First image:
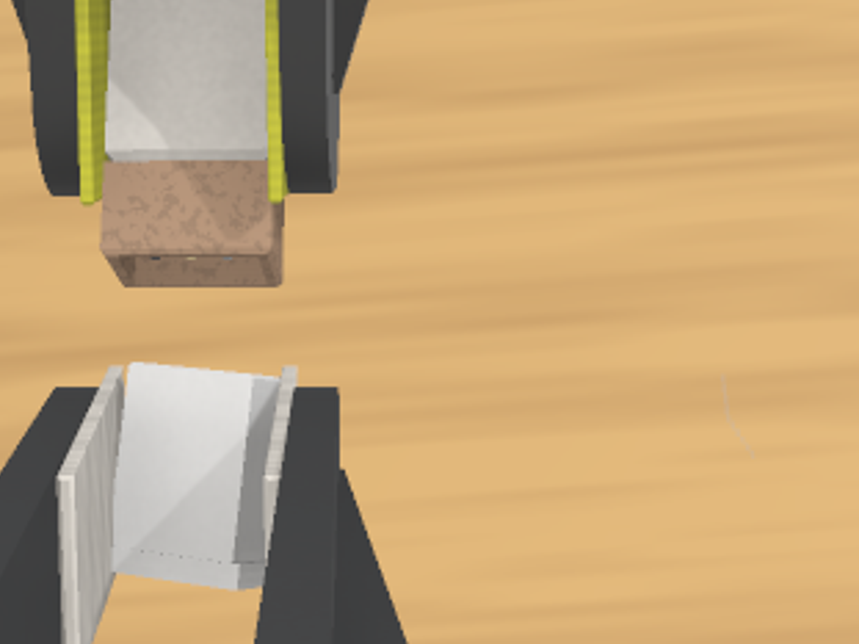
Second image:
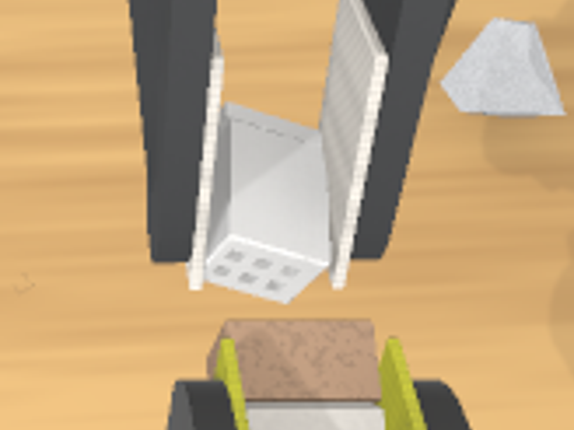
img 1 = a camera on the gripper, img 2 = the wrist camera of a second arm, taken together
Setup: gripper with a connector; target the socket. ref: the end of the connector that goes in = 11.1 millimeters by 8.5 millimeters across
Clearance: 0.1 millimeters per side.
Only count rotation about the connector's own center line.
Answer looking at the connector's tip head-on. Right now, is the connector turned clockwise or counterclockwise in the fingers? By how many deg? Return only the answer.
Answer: clockwise, 20.1°
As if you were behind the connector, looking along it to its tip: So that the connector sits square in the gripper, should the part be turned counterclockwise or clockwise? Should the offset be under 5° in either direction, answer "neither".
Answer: clockwise
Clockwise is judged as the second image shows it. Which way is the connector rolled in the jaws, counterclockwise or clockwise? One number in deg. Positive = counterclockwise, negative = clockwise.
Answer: -20.1
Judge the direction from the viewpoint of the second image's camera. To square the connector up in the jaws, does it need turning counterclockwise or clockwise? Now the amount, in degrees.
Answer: counterclockwise, 20.1°
